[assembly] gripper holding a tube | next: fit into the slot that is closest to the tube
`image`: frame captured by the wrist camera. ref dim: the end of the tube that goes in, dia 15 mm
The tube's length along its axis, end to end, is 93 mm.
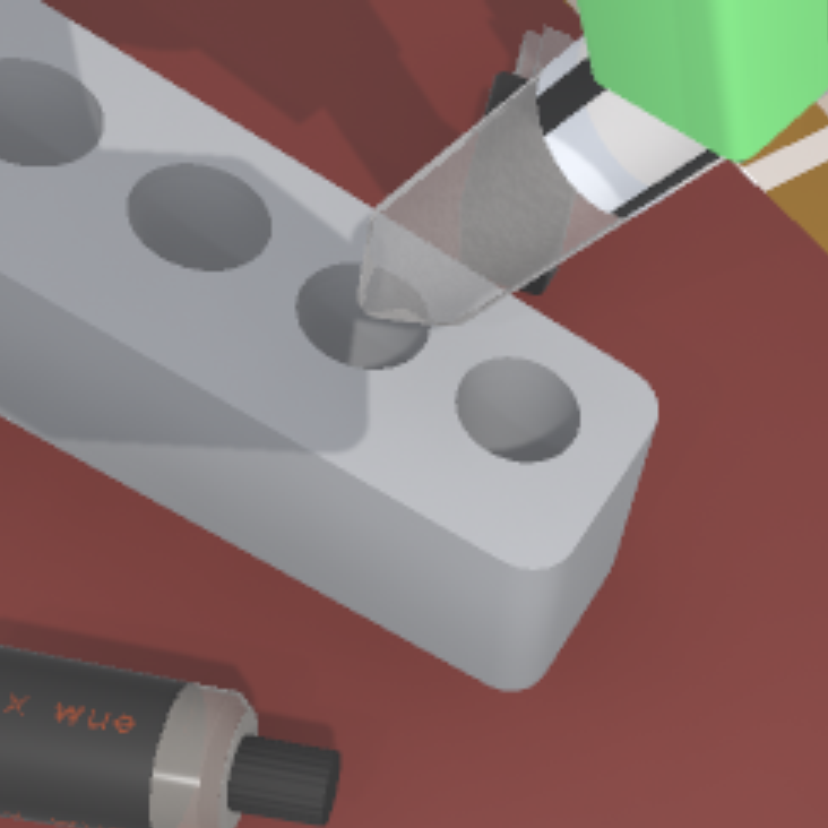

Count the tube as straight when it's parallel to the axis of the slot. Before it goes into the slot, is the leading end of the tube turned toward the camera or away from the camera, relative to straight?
away

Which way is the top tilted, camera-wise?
Toward the camera.

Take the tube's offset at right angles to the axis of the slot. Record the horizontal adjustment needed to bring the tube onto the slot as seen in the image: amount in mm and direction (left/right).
1 mm left

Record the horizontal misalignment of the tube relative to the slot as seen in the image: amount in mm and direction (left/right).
1 mm right

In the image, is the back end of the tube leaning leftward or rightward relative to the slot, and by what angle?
Rightward, 30°
